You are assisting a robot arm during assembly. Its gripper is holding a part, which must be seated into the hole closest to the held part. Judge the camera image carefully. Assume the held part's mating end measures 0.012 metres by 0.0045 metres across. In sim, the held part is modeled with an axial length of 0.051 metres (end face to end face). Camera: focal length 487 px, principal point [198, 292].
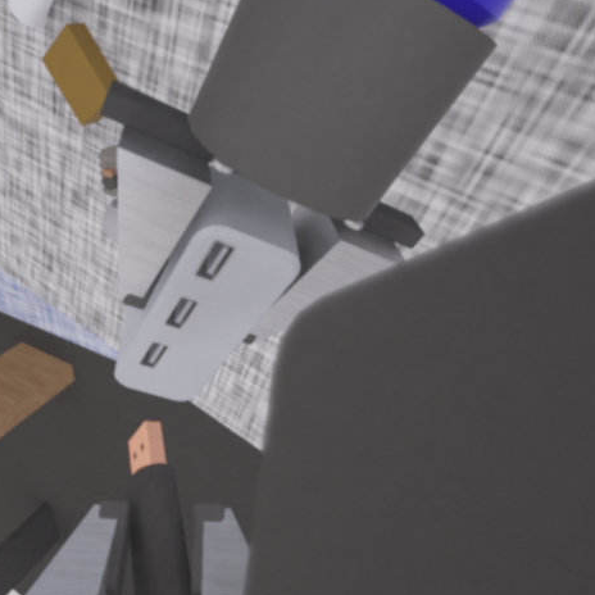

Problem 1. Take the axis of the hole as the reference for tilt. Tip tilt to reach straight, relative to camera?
3° away from the camera.
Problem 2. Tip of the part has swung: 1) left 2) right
1
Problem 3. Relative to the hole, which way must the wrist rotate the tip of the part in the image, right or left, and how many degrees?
Right, 13 degrees
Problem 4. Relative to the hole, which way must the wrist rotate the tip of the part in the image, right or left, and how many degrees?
Right, 13 degrees
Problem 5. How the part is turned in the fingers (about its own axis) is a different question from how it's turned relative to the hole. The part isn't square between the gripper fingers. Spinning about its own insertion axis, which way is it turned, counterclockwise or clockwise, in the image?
clockwise
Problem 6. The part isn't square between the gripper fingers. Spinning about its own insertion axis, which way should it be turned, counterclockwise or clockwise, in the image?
counterclockwise
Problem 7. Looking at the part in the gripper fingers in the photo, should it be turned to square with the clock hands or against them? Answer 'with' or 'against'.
against
